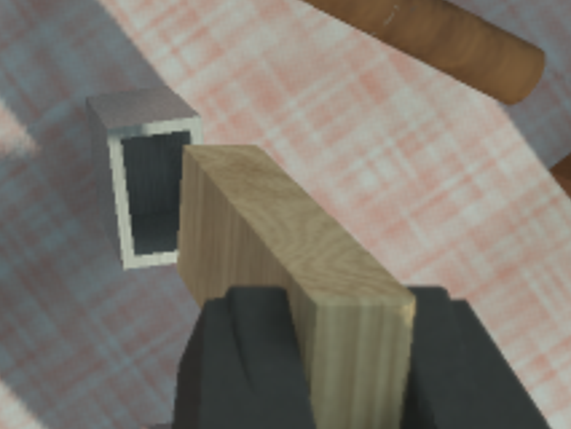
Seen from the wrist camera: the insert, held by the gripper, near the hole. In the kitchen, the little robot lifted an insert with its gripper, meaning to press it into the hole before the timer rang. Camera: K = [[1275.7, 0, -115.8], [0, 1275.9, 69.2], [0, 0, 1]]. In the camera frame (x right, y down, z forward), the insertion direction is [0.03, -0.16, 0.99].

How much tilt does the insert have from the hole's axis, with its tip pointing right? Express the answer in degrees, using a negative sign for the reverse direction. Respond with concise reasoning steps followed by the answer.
Tip at (215, 207)
30 mm back along its center line: (293, 306)
If it were straight, that would be at (284, 289)
The difference has a component of 9.9 px right
At about 10.35 px/mm, that's 9.9 / 10.35 = 1.0 mm
Its rear end leans asin(1.0 / 30) = 2° that way, so its tip points left
So: -2
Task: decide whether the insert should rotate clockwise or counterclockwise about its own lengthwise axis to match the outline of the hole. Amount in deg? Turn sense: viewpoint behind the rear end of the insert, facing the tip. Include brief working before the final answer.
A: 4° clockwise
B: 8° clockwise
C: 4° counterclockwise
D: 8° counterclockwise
Across its tip, its midline runs from (183, 207) to (248, 207)
Matched to the hole, that would run from (183, 211) to (247, 202)
So it's rolled about 8° clockwise
So: D
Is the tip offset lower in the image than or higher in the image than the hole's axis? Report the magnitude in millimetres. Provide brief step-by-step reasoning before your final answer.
Tip at (215, 207), hole at (162, 193)
Gap along the axis ≈ 13.8 mm
Pushed straight in, it lands at (192, 179)
Its miss has a component of 14.7 px toward the top of the picture
Scale that way ≈ 7.4 px/mm
Offset = 14.7 / 7.4 = 2.0 mm
So: Higher, 2.0 mm
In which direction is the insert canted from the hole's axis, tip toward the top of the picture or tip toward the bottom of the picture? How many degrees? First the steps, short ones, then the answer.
Tip at (215, 207)
30 mm back along its center line: (293, 306)
If it were straight, that would be at (284, 289)
The difference has a component of 16.8 px toward the bottom of the picture
At about 9.84 px/mm, that's 16.8 / 9.84 = 1.7 mm
Its rear end leans asin(1.7 / 30) = 3° that way, so its tip points toward the top of the picture
So: Up, 3°
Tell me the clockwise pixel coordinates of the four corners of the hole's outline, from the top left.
(120, 138), (190, 129), (202, 247), (134, 256)
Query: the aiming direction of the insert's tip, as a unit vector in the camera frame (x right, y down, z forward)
[0.00, -0.22, 0.98]
